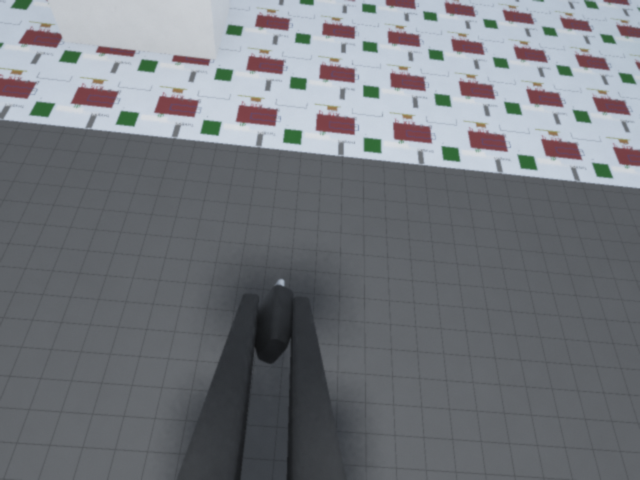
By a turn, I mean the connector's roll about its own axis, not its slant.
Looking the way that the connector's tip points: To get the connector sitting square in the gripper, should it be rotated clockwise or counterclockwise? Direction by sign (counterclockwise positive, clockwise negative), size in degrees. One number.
29

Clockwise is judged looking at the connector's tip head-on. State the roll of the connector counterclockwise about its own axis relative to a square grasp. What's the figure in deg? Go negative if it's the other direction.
29

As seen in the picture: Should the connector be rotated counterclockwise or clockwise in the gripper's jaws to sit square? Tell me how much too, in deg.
Counterclockwise, 29°

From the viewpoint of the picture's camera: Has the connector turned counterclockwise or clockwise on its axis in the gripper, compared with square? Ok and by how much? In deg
Clockwise, 29°

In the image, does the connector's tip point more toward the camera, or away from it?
Away
